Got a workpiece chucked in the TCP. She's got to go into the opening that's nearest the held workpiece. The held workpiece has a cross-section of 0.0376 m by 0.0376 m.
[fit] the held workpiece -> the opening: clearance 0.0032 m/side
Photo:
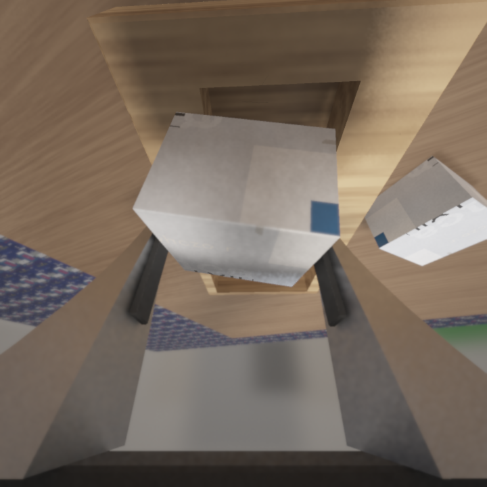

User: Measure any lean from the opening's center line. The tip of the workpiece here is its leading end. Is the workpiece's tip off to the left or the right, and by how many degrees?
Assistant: The right, 10°
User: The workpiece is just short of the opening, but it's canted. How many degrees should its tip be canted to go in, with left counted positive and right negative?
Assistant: +10°
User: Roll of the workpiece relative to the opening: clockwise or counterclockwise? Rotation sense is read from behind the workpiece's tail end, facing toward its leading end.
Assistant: clockwise
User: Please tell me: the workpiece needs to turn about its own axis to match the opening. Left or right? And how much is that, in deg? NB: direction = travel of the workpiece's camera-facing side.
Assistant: 3° left
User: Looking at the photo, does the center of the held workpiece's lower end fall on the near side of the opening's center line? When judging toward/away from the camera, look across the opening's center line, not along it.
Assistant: yes
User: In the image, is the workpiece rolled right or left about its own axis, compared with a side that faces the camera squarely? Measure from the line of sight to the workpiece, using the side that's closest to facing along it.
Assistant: left
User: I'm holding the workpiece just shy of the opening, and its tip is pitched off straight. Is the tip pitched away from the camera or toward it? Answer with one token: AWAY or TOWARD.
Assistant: TOWARD
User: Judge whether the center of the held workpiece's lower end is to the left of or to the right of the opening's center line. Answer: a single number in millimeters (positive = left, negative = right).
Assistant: 8
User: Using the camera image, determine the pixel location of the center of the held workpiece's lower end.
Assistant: (250, 176)
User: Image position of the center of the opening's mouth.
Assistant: (272, 158)
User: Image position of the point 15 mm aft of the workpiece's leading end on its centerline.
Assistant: (243, 216)
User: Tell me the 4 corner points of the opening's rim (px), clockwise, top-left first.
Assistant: (199, 88), (360, 80), (319, 202), (219, 205)
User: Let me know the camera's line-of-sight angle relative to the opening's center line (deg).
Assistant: 32
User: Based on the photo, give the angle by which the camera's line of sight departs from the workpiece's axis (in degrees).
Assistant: 48
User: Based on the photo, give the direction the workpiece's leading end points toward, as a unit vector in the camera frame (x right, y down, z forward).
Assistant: [0.15, -0.90, 0.41]
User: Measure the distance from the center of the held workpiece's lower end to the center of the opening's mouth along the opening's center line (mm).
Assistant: 13
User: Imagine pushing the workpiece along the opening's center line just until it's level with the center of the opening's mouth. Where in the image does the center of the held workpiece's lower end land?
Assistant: (250, 154)
